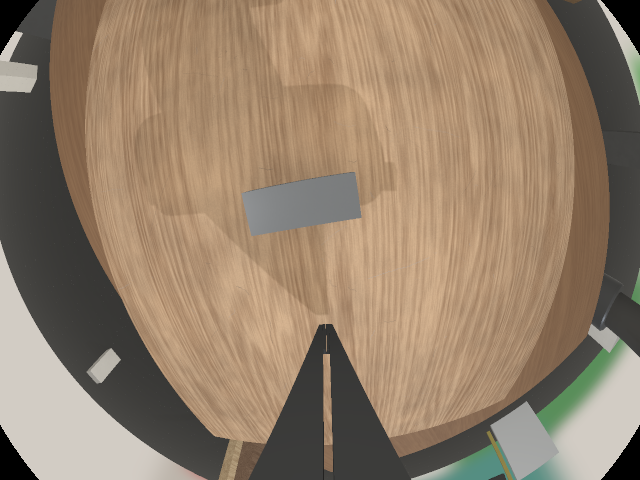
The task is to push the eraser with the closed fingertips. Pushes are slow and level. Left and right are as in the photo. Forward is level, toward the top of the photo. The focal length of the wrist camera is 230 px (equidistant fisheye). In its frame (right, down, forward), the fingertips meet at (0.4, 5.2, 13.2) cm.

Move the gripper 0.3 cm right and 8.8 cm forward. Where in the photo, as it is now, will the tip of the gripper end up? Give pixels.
(332, 172)

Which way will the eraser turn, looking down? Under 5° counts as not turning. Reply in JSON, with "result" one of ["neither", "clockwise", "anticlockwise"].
{"result": "anticlockwise"}
